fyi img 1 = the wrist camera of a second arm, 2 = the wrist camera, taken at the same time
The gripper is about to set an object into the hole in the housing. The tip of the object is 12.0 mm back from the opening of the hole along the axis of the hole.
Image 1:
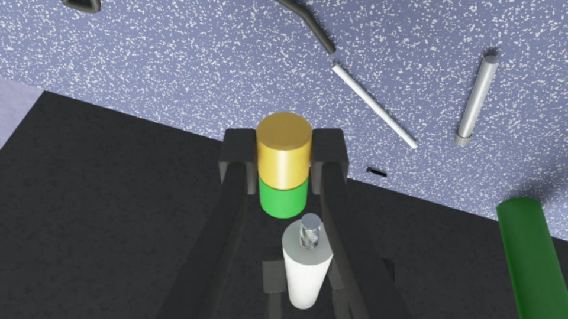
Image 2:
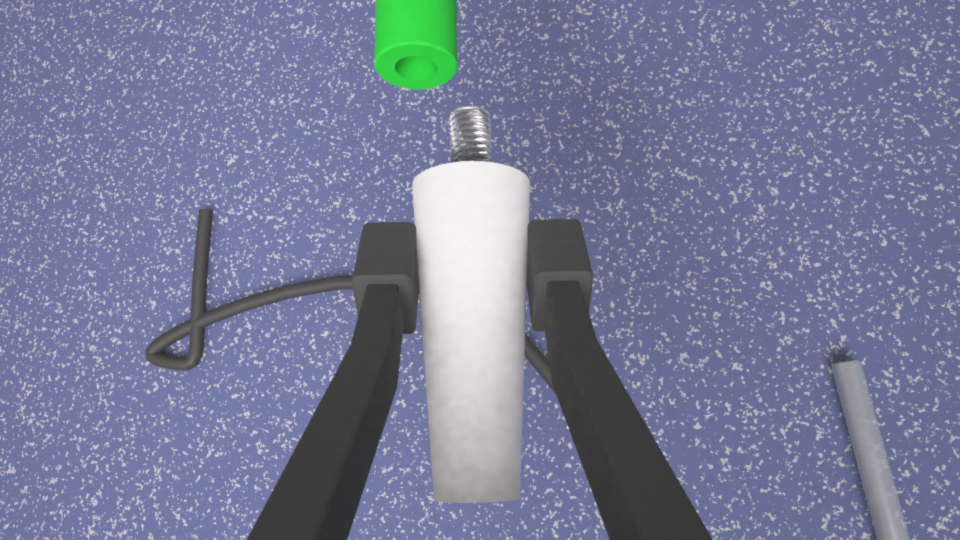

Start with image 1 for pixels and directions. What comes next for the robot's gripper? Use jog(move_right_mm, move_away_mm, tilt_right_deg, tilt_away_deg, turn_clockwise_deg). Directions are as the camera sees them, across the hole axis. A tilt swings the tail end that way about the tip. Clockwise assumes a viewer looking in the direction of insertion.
jog(-10.9, 0.8, 0, 0, 0)
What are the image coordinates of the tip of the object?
(311,221)
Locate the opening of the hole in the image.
(283,199)
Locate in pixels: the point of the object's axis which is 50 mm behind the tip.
(304,278)
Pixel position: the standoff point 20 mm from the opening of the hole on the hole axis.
(282,228)
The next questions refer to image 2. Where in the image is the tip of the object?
(469,115)
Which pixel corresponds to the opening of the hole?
(416,68)
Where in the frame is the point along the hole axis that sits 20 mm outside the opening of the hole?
(415,158)
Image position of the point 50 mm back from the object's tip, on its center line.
(474,374)
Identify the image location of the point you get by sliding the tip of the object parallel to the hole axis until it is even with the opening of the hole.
(468,60)
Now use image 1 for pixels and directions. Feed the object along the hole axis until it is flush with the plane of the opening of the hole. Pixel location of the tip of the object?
(313,203)
